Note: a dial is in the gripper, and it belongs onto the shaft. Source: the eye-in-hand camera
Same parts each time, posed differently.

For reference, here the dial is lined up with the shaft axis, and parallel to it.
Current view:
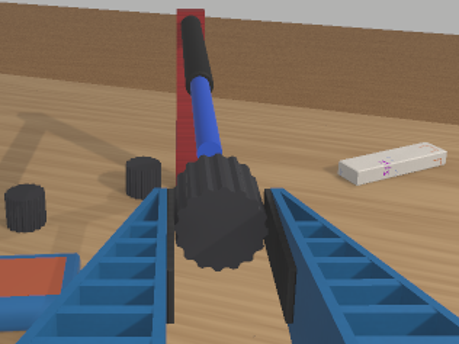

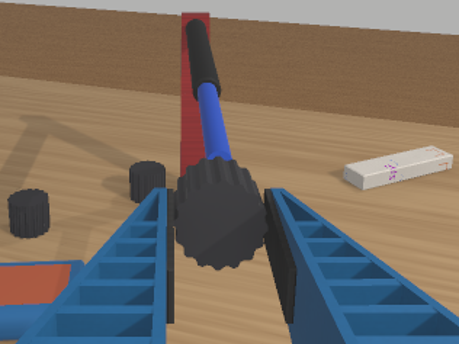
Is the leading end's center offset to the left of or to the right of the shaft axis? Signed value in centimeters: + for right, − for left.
-0.22
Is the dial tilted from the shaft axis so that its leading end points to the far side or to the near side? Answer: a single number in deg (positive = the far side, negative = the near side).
7
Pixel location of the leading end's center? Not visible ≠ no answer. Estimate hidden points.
(215, 196)
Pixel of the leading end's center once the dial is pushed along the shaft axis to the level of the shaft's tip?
(210, 162)

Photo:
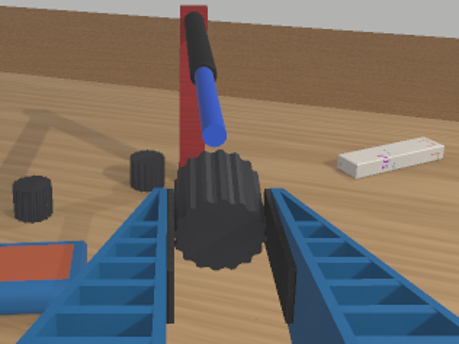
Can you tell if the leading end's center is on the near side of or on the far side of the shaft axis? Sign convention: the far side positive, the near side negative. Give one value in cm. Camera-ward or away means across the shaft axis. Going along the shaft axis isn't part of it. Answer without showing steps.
-0.07
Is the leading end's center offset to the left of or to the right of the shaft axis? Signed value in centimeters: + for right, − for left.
-0.15
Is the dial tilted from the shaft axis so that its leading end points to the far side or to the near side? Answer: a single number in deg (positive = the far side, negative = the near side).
-12
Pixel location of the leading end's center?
(216, 184)
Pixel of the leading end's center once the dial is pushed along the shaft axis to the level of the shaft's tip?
(208, 134)

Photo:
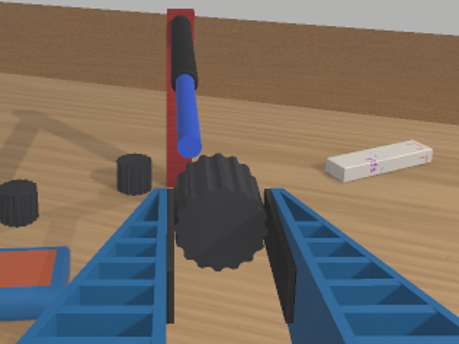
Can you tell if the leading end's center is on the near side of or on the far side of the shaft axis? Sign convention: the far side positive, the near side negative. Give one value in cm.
-0.07
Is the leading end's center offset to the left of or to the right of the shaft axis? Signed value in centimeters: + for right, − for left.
0.51
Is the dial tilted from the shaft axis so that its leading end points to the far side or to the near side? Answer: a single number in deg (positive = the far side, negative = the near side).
0
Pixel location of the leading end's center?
(215, 191)
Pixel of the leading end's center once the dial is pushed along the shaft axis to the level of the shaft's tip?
(208, 142)

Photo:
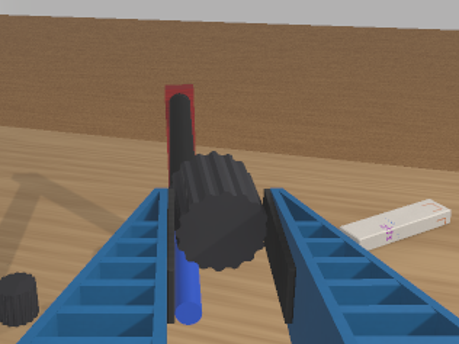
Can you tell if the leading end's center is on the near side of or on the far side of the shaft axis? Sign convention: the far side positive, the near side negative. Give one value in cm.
-3.39
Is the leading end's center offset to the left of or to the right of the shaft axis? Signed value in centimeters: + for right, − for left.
0.74
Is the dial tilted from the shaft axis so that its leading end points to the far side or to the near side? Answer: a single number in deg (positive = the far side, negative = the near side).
-5
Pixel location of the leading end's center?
(210, 188)
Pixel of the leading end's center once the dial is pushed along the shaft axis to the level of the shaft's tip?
(210, 185)

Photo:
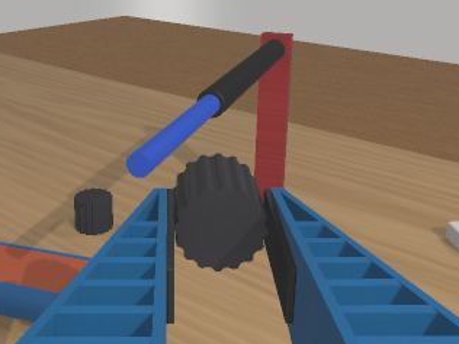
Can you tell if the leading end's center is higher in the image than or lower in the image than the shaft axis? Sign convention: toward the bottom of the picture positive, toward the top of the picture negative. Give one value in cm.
0.09
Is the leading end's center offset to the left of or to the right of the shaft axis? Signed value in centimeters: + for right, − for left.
2.18
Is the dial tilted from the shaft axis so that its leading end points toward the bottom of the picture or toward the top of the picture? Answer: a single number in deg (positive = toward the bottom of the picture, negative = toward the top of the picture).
-3
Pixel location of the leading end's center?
(215, 191)
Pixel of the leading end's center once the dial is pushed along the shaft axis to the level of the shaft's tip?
(223, 181)

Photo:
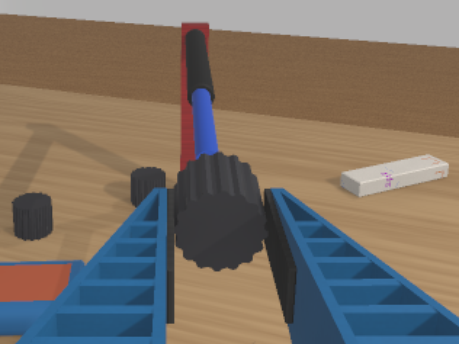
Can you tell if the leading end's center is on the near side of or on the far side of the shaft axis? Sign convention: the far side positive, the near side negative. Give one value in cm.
-0.49
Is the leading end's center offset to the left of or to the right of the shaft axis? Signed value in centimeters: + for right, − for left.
0.13
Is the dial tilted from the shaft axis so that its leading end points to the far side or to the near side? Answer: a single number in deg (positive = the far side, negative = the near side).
-5
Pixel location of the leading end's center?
(216, 189)
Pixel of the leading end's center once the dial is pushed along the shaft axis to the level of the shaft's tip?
(210, 144)

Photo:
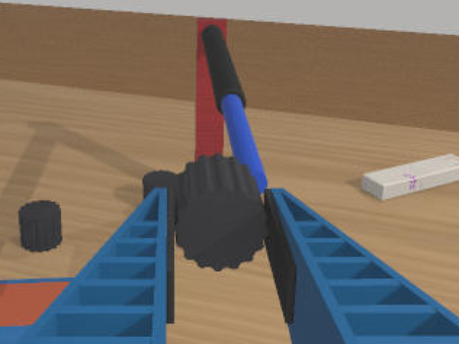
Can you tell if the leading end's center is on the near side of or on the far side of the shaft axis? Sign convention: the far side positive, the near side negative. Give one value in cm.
-0.41
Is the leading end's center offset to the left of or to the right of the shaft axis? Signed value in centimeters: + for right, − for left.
-0.91
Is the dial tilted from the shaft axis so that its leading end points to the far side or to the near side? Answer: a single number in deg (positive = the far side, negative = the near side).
0
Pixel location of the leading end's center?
(215, 191)
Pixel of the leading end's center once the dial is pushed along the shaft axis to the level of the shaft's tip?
(213, 176)
